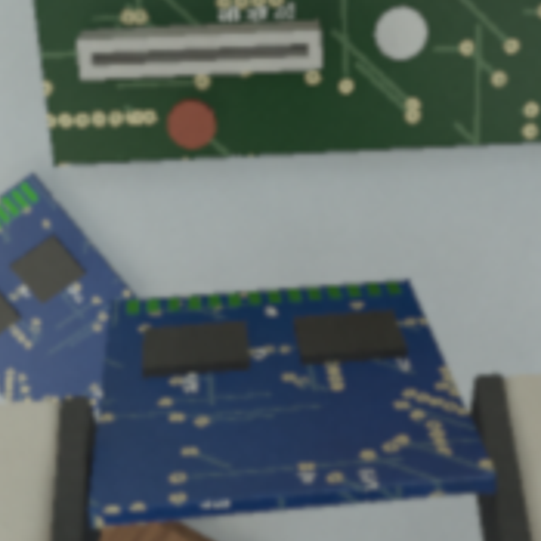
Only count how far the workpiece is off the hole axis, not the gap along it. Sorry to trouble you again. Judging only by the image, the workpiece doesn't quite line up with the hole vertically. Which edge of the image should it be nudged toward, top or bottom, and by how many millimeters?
Top, 11 mm
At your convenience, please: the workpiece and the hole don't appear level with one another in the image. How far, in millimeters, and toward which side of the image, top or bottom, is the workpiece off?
Toward the bottom, 11 mm
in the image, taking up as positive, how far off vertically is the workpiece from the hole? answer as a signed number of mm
-11 mm
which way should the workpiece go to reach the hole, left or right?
left
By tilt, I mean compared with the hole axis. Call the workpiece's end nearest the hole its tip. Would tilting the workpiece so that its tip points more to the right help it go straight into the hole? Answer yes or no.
yes
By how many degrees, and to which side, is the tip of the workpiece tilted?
3.1° to the left
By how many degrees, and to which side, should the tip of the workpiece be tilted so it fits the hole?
3.1° to the right
